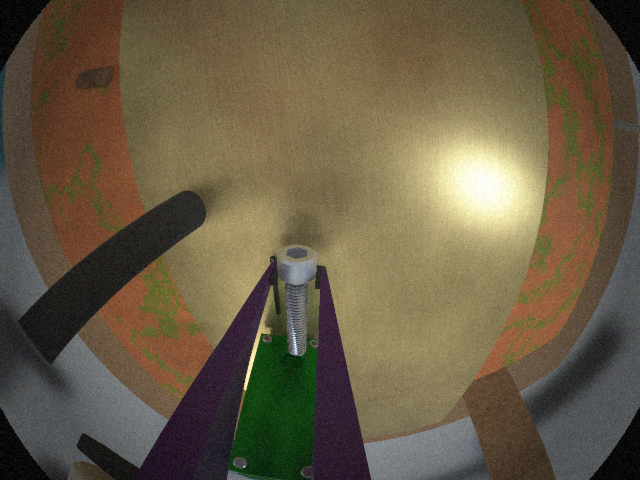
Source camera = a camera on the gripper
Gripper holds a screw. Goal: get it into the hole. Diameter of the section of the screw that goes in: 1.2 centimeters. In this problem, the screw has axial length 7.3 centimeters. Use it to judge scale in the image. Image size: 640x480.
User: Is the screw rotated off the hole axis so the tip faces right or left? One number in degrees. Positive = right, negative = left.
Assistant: +2
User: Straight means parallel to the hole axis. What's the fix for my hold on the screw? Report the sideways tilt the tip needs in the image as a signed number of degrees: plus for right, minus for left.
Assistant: -2°
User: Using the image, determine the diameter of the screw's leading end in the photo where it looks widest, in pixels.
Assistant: 18 px
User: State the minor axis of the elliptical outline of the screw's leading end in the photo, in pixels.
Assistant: 14 px
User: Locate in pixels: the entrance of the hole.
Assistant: (292, 359)
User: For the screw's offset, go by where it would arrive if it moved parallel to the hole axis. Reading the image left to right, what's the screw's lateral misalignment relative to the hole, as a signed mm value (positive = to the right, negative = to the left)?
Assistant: +3.0 mm
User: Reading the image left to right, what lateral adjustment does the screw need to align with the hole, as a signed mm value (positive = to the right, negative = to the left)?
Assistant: -3.0 mm
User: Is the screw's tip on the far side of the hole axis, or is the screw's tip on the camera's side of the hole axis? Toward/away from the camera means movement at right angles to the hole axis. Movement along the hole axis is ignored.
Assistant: far side
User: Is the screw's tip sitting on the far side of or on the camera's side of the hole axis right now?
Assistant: far side
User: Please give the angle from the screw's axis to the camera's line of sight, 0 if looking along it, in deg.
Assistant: 36 degrees
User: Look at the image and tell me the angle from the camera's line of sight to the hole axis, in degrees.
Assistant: 34 degrees
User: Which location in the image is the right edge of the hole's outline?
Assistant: (302, 359)
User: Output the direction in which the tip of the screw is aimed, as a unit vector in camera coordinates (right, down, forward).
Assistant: [-0.06, 0.90, 0.44]
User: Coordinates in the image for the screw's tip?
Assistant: (297, 349)
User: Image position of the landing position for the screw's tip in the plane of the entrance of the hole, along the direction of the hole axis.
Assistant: (297, 351)
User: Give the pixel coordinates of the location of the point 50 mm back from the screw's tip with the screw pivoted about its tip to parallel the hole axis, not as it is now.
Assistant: (300, 291)
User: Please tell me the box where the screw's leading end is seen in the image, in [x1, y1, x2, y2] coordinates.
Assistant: [288, 342, 306, 356]
